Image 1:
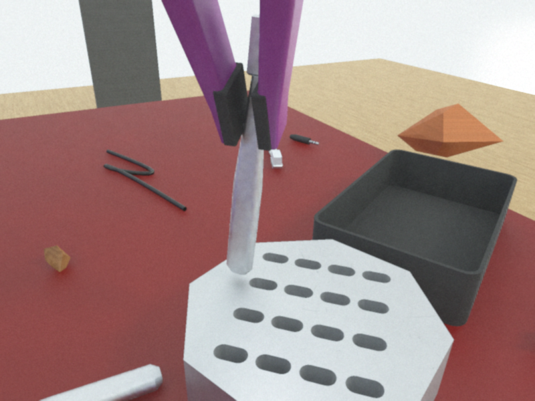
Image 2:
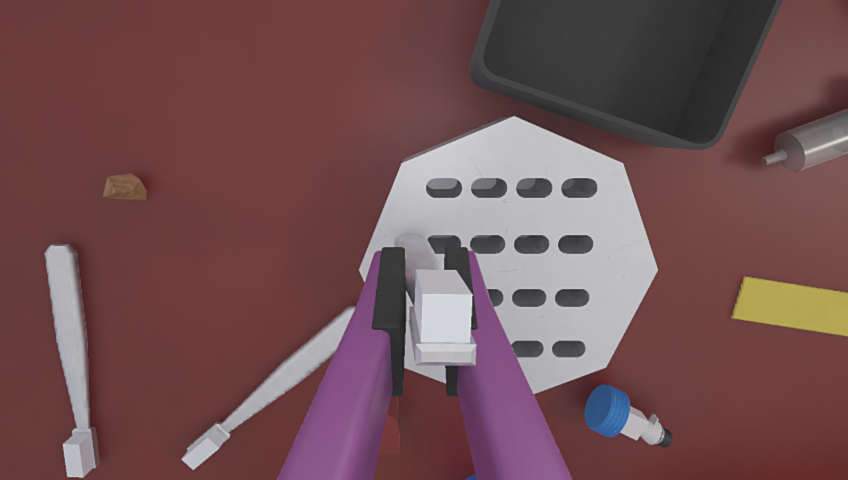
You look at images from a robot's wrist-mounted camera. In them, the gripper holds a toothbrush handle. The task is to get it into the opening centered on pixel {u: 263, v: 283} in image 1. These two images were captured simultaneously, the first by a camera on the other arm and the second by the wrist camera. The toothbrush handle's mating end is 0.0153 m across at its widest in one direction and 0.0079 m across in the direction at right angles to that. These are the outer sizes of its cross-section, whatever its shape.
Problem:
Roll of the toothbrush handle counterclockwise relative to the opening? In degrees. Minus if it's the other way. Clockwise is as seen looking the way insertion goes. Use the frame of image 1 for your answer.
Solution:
-2
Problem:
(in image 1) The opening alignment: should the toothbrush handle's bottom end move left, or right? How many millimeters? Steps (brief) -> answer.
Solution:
Leading end at (238, 271), opening at (263, 283)
Gap along the axis ≈ 3.7 mm
Pushed straight in, it lands at (239, 276)
Its miss has a component of 24.3 px left
Scale that way ≈ 1.77 px/mm
Offset = 24.3 / 1.77 = 13.7 mm
Final answer: Right, 13.7 mm
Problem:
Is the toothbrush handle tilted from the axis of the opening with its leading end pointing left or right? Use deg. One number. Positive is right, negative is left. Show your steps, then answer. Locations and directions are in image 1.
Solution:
Leading end at (238, 271)
50 mm back along its center line: (247, 191)
If it were straight, that would be at (237, 193)
The difference has a component of 9.2 px right
At about 1.94 px/mm, that's 9.2 / 1.94 = 4.7 mm
Its back end leans asin(4.7 / 50) = 5° that way, so its leading end points left
Final answer: -5
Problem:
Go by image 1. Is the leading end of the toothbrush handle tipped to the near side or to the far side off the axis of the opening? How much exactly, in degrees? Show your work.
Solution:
Leading end at (238, 271)
50 mm back along its center line: (247, 191)
If it were straight, that would be at (237, 193)
The difference has a component of 2.0 px to the far side
At about 0.88 px/mm, that's 2.0 / 0.88 = 2.3 mm
Its back end leans asin(2.3 / 50) = 3° that way, so its leading end points to the near side
Final answer: Near side, 3°
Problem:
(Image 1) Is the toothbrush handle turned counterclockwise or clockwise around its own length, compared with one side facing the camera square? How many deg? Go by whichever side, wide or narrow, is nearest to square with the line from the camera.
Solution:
Clockwise, 18°
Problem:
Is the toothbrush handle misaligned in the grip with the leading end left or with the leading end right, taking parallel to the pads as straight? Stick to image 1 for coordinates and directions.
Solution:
Left
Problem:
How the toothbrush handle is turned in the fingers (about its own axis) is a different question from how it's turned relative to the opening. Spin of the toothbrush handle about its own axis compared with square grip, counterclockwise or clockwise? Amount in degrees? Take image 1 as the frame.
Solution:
Clockwise, 2°
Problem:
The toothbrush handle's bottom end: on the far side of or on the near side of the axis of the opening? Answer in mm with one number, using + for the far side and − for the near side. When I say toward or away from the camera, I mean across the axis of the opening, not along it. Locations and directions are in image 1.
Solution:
6.5
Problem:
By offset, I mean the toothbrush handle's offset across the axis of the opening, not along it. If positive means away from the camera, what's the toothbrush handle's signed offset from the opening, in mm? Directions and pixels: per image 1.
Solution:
+6.5 mm
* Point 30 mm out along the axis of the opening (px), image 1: (264, 239)
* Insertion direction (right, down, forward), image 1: [-0.02, 0.88, 0.47]
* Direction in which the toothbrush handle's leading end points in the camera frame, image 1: [-0.12, 0.90, 0.42]
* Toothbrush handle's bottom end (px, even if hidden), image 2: (410, 242)
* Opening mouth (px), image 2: (443, 244)
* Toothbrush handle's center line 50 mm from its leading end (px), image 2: (417, 263)
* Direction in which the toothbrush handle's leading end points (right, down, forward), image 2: [-0.08, -0.14, 0.99]
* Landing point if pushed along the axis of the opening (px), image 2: (410, 240)
